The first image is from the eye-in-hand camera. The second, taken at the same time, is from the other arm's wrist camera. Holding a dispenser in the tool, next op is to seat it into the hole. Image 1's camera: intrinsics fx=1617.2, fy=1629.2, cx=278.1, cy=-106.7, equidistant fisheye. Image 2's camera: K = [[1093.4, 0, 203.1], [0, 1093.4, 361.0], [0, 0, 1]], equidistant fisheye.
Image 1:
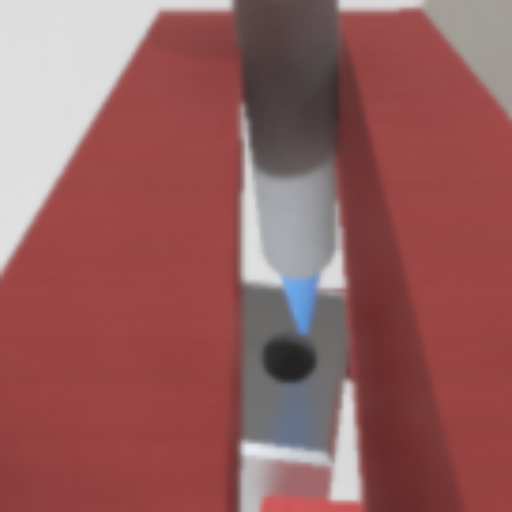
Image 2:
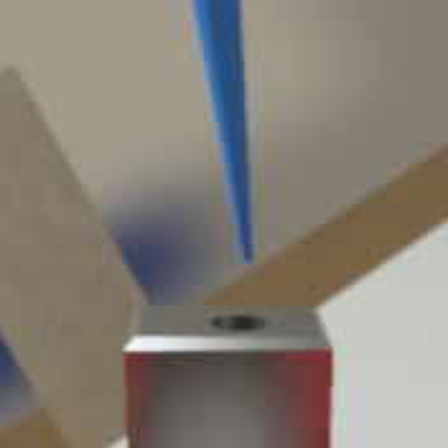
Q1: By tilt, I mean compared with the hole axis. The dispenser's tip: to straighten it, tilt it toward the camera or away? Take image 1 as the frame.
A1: Toward, by 7°.
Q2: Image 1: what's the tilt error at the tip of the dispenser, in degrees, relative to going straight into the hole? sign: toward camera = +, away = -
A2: -7°
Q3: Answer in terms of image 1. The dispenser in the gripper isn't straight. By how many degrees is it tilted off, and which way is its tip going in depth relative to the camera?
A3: 7°, tip away from the camera
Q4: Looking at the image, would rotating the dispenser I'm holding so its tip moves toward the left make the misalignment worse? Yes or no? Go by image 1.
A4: No
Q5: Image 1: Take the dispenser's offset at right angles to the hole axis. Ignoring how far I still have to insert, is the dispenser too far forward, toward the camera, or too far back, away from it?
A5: It's too far back.
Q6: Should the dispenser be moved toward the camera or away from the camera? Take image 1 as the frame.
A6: toward the camera
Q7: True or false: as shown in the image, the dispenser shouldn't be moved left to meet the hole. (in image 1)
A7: False
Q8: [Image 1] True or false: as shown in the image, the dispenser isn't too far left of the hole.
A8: True
